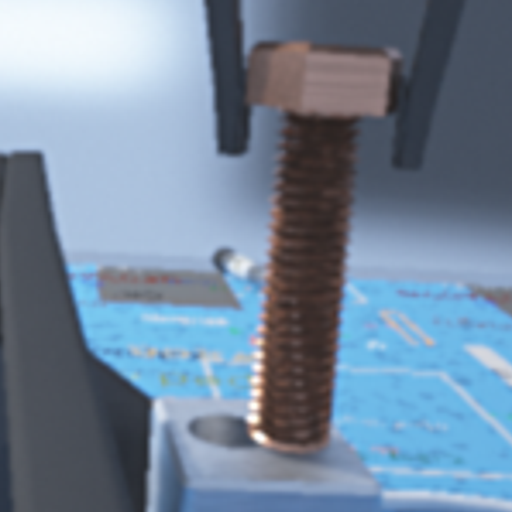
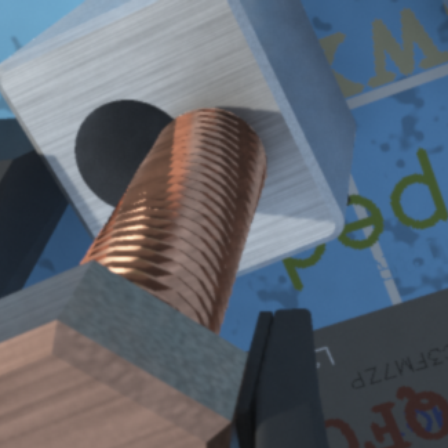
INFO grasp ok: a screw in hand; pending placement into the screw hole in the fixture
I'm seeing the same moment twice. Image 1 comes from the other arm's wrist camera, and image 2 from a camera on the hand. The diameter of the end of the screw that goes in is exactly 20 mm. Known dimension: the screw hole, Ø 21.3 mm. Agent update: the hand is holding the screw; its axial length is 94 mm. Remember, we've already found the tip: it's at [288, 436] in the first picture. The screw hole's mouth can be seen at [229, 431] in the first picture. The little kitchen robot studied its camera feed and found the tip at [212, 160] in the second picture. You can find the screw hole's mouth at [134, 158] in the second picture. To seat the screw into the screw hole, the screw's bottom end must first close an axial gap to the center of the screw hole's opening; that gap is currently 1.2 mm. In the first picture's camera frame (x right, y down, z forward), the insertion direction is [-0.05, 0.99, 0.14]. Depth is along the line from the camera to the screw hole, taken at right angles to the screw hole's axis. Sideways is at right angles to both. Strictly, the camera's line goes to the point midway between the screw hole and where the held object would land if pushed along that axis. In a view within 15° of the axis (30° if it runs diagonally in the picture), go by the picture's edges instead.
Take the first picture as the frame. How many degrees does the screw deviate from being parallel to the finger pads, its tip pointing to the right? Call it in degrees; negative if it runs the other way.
-1
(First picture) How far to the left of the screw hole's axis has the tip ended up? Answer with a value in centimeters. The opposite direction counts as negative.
-1.4
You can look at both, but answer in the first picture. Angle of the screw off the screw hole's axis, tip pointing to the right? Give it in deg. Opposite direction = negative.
-1
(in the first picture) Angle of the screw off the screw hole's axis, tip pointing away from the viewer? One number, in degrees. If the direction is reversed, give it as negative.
0
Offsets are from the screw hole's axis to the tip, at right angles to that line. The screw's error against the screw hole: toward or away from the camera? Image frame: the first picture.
Toward
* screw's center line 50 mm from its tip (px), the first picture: [308, 234]
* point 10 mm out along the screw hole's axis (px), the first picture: [232, 392]
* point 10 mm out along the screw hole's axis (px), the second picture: [120, 178]
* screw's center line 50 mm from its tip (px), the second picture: [155, 286]
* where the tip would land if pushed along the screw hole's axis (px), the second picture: [214, 157]
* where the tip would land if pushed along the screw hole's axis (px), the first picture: [288, 441]
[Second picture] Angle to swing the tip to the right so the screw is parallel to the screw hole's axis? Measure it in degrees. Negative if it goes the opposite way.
0
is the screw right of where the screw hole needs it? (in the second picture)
yes
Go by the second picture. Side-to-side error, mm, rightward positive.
12 mm
